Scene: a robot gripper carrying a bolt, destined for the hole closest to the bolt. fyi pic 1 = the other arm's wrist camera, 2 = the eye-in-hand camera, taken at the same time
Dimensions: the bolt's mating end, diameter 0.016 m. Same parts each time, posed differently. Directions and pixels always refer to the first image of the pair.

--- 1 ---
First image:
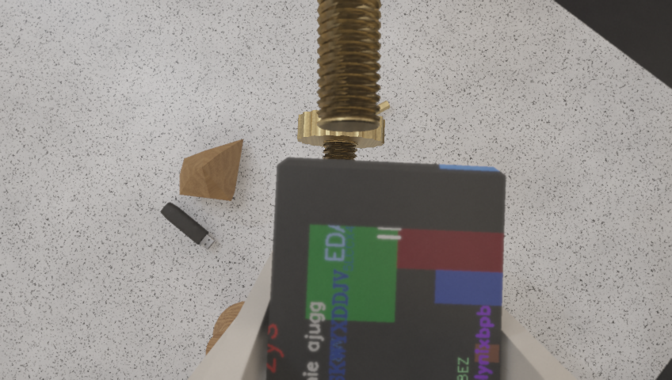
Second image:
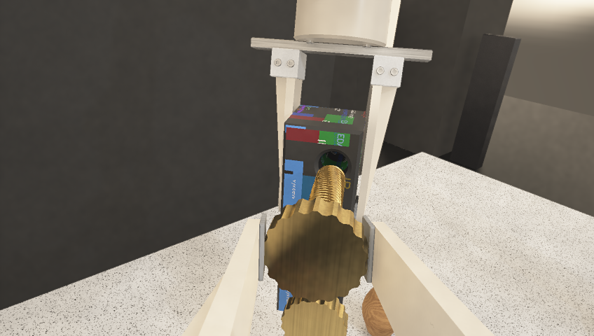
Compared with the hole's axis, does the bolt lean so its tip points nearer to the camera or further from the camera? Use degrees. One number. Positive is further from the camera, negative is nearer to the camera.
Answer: 1
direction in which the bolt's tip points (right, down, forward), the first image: [-0.01, 1.00, -0.03]

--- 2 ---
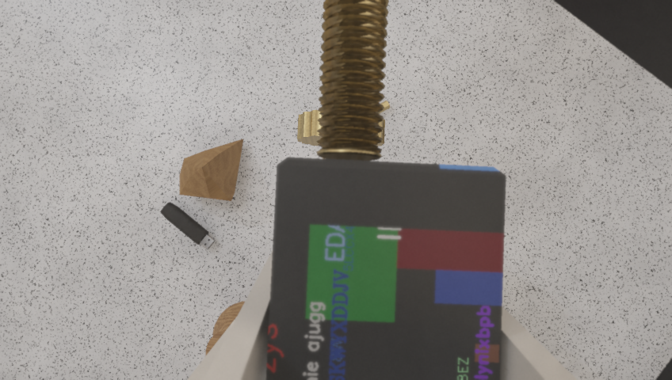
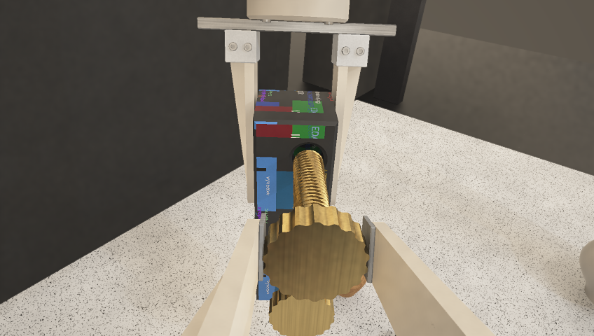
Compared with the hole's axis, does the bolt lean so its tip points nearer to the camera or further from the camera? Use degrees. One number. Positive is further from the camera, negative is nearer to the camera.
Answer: 0
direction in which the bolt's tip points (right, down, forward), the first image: [-0.05, 1.00, -0.04]

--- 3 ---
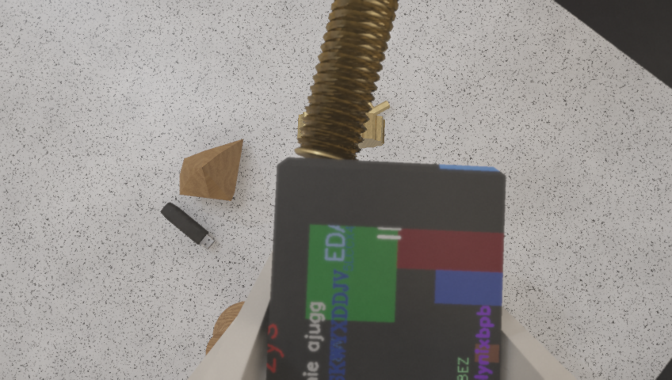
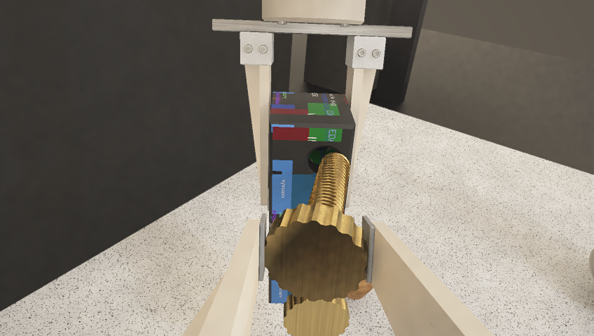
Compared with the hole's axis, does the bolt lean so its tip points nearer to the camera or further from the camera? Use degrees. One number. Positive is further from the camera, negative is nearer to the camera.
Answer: 0
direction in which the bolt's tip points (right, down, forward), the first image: [-0.25, 0.97, -0.03]

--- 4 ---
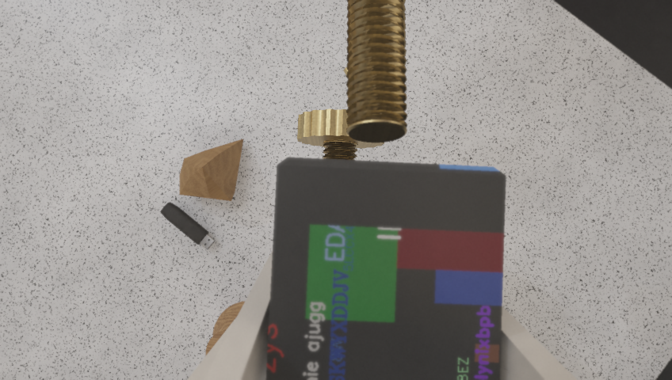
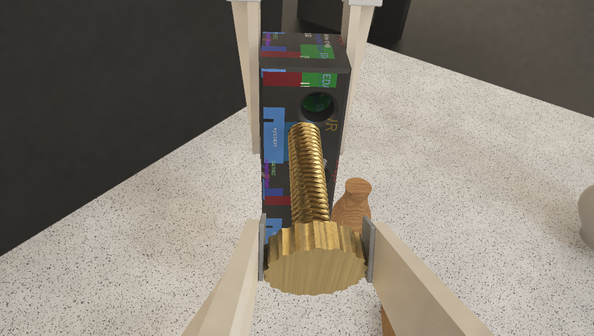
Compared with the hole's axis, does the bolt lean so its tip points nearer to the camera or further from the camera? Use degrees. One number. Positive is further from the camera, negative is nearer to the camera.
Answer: -10
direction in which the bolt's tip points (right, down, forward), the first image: [-0.01, 0.98, -0.21]
